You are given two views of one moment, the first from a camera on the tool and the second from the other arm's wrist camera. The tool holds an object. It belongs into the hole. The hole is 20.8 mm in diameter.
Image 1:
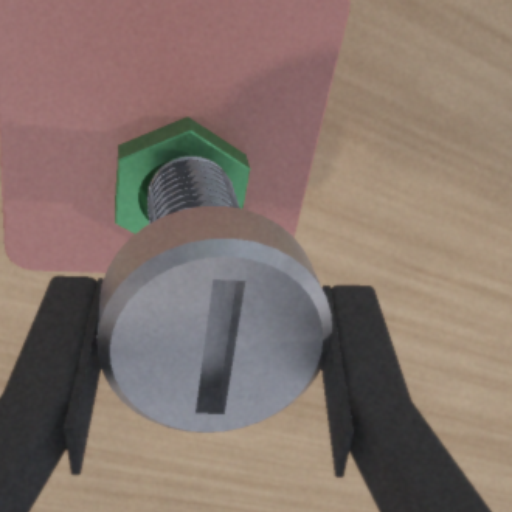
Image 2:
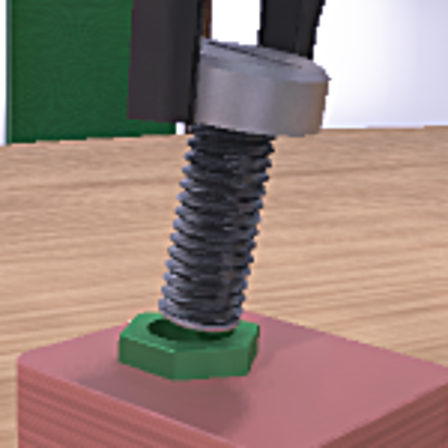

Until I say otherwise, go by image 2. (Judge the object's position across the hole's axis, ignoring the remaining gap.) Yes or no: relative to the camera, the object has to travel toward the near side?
No
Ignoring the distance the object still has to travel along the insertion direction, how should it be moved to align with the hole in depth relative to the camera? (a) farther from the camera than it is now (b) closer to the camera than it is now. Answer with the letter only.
a
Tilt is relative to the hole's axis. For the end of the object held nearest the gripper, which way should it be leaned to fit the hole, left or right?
left
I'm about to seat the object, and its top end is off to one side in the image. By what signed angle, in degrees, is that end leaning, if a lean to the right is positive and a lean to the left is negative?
8°
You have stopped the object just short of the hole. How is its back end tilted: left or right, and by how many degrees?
Right, 8°
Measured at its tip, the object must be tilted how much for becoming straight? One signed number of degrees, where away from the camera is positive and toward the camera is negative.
-4°
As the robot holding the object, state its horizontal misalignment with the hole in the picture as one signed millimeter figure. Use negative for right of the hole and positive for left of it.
-1.8 mm
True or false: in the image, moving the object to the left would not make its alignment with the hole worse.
True
